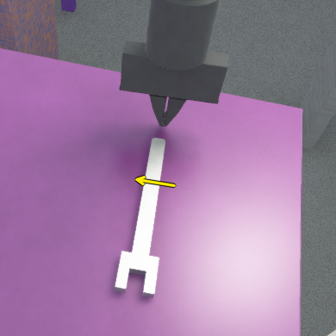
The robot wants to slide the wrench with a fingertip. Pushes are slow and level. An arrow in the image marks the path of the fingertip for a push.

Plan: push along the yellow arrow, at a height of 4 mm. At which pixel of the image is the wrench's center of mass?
[146, 213]

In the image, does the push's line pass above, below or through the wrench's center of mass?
Above it

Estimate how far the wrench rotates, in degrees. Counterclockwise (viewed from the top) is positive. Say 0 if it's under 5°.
18
